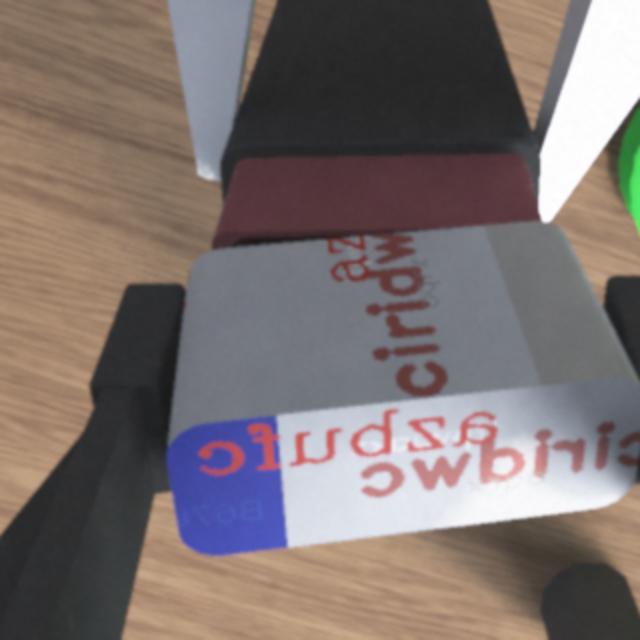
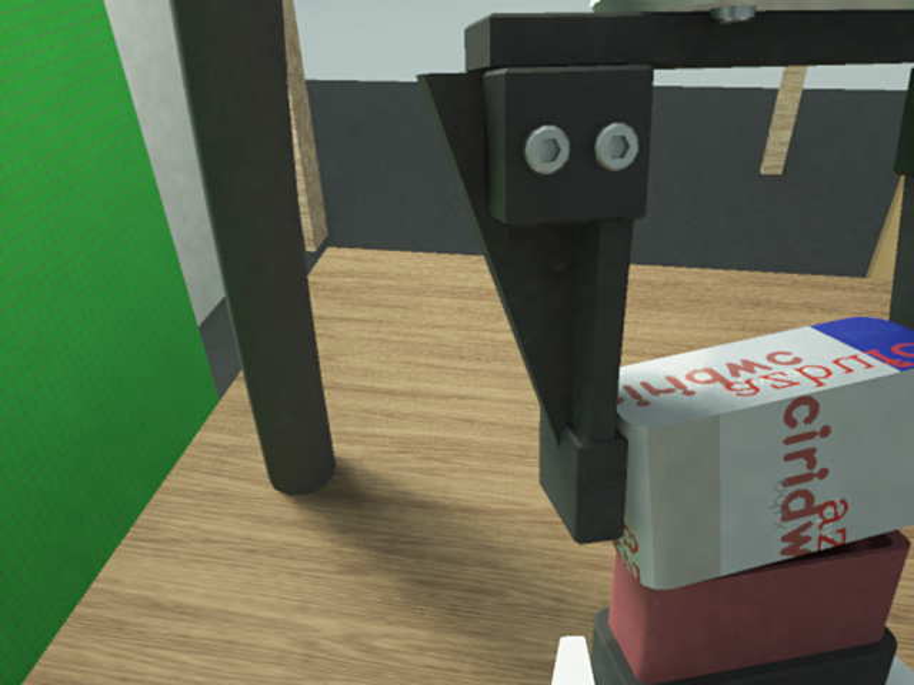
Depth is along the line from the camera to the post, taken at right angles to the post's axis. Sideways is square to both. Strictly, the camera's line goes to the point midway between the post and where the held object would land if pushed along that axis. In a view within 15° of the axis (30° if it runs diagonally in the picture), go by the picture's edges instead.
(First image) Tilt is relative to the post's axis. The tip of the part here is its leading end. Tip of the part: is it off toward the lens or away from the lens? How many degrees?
Toward the lens, 3.5°

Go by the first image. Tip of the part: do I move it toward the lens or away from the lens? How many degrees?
Away from the lens, 3.5°

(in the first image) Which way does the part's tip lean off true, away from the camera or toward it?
Toward

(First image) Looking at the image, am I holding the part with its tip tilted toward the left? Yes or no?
Yes
